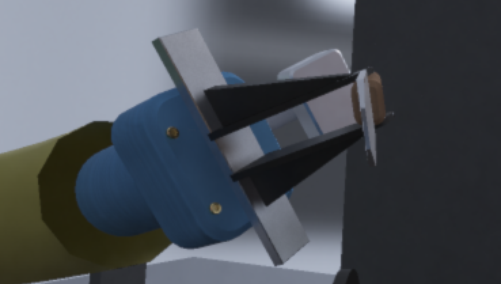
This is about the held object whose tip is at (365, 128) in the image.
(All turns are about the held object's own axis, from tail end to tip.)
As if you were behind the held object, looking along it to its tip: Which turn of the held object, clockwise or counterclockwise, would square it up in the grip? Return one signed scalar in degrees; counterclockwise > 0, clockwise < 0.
-17
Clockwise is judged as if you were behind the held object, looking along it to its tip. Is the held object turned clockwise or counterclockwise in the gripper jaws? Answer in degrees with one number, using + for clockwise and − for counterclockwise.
-17
